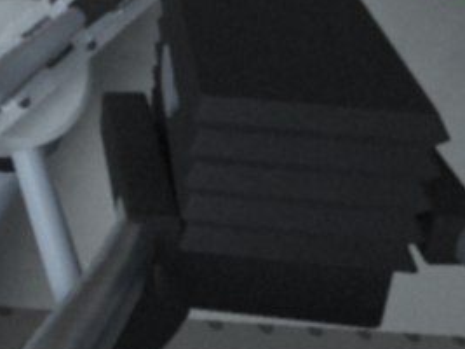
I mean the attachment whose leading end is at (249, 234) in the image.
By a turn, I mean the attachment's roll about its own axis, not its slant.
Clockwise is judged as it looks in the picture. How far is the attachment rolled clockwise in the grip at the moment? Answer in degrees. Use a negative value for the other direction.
+6.7
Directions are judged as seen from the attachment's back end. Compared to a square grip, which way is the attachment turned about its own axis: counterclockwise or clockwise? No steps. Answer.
Clockwise
